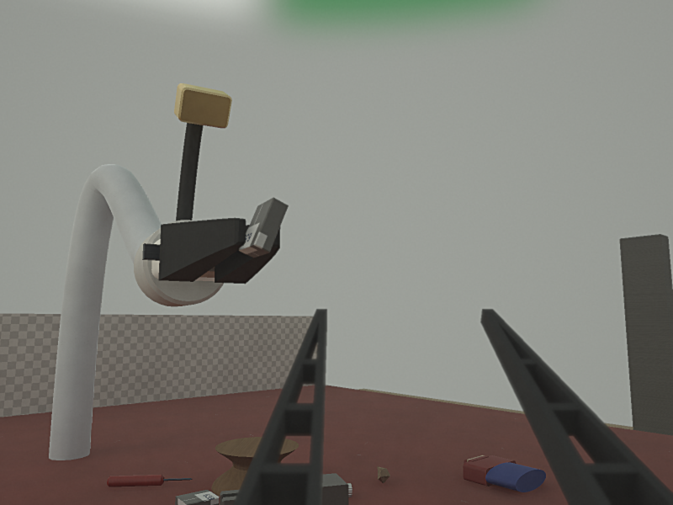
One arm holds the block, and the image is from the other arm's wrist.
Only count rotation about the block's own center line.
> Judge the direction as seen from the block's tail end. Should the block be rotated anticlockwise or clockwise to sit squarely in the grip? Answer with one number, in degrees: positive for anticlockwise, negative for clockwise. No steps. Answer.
-21.9
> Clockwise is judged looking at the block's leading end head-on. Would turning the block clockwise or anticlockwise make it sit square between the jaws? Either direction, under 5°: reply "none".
anticlockwise
